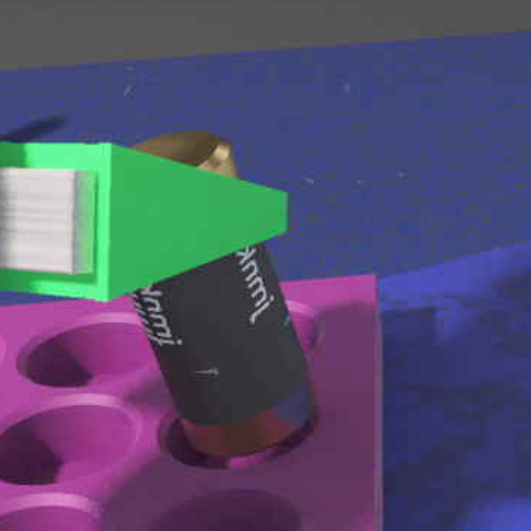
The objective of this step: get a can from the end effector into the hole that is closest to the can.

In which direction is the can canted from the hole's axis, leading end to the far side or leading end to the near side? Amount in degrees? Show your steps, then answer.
If it were straight, the can would be seen about 59° from end-on
It's seen about 59° from end-on
Its top leans 59 - 59 = 0°
Answer: 0°
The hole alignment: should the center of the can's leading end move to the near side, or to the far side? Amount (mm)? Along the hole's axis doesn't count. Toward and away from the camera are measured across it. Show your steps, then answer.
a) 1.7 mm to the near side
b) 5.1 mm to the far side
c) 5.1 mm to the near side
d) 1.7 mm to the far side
Leading end at [255, 420], hole at [238, 421]
Gap along the axis ≈ 2.8 mm
Pushed straight in, it lands at [256, 429]
Its miss has a component of 10.9 px to the near side
Scale that way ≈ 2.14 px/mm
Offset = 10.9 / 2.14 = 5.1 mm
Answer: b
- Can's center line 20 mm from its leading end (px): [229, 352]
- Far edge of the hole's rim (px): [233, 384]
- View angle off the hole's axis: 59°
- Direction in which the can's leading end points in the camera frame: [0.25, 0.87, 0.42]
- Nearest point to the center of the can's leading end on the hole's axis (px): [237, 412]
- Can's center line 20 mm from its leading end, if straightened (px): [244, 348]
